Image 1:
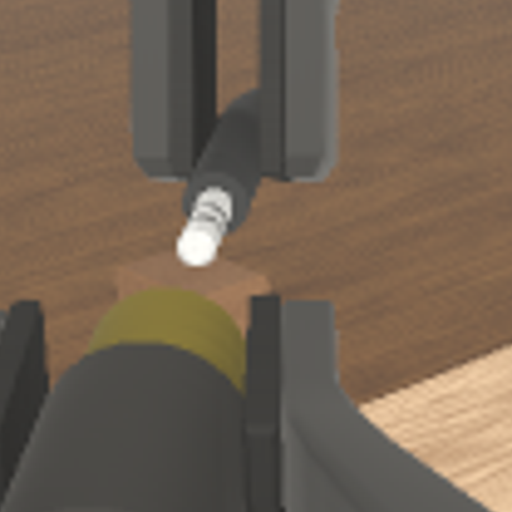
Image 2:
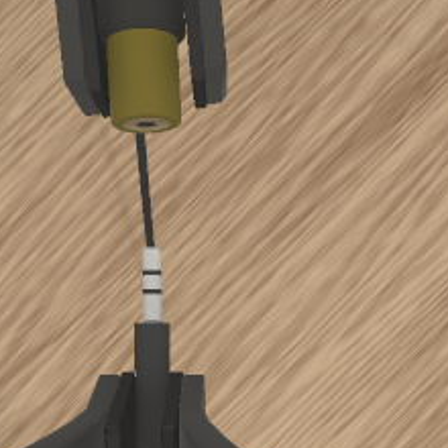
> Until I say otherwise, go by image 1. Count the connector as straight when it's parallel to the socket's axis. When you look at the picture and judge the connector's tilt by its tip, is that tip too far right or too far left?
The tip is too far left.
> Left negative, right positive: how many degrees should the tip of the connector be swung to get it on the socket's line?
2.6°
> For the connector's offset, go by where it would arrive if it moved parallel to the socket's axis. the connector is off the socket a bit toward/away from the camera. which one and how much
toward, 2 mm
